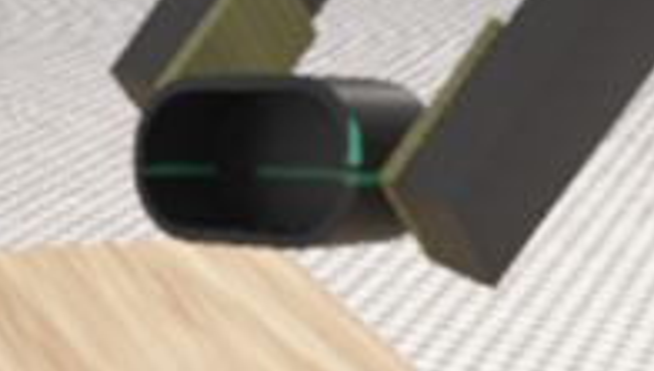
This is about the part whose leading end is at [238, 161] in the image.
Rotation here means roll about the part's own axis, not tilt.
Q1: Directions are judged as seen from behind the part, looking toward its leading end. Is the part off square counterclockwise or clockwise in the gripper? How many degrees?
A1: 16.6 degrees clockwise
